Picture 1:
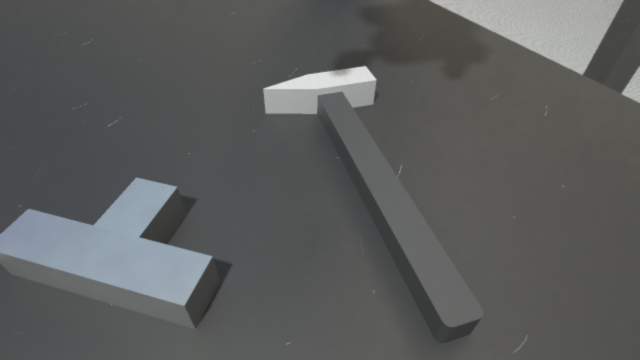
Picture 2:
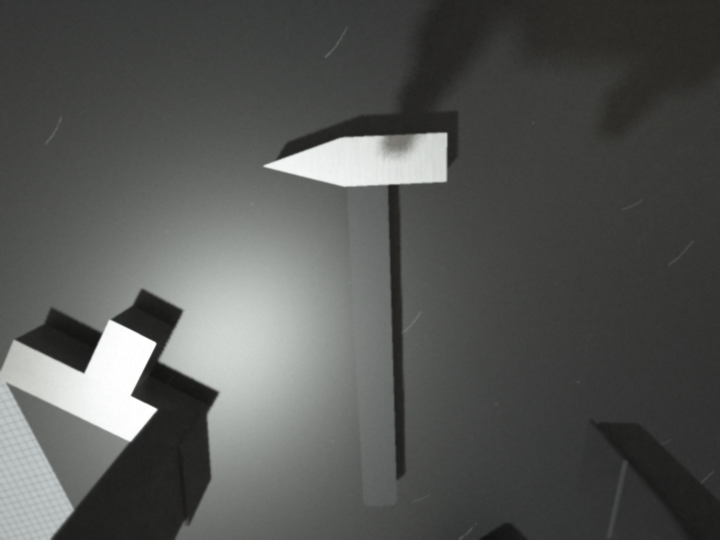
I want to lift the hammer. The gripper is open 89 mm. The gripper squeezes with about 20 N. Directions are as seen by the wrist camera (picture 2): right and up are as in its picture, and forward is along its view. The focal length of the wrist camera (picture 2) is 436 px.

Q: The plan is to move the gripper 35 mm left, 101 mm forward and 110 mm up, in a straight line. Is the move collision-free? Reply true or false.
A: true

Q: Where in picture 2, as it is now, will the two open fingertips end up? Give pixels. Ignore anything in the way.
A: [209, 123] and [399, 129]
